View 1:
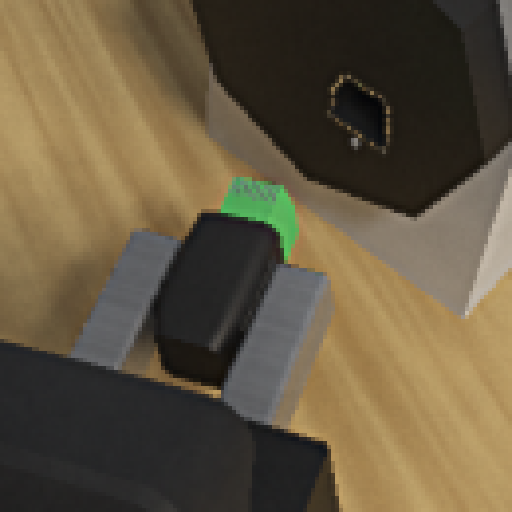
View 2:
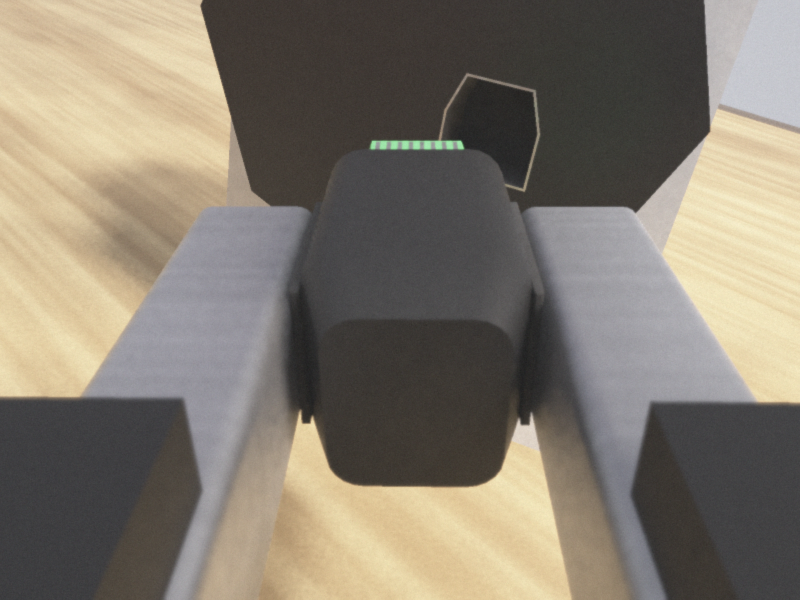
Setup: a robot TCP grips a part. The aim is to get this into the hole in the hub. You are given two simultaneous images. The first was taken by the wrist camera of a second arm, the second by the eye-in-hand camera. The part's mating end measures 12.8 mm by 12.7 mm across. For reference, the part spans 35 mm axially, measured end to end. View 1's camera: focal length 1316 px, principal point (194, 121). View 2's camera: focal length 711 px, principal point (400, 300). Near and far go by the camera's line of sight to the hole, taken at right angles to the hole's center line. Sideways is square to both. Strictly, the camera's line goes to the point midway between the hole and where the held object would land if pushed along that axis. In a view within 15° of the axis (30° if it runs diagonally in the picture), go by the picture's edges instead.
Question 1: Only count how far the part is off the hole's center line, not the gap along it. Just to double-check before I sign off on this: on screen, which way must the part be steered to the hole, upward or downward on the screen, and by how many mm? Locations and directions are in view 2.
Upward, 1.7 mm
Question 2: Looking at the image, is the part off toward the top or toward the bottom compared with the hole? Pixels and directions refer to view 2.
It's off toward the bottom of the image.
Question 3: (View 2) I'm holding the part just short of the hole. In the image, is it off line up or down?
down
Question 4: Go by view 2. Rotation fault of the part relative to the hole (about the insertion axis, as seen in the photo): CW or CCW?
CCW
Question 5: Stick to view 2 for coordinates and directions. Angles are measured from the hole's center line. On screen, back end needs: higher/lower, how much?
Higher, 5.6°
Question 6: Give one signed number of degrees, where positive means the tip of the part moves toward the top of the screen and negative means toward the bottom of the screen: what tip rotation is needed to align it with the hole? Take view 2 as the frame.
-5.6
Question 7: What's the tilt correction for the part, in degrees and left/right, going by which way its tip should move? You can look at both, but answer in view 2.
20.0° right
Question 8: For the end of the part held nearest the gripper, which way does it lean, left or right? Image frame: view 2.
right
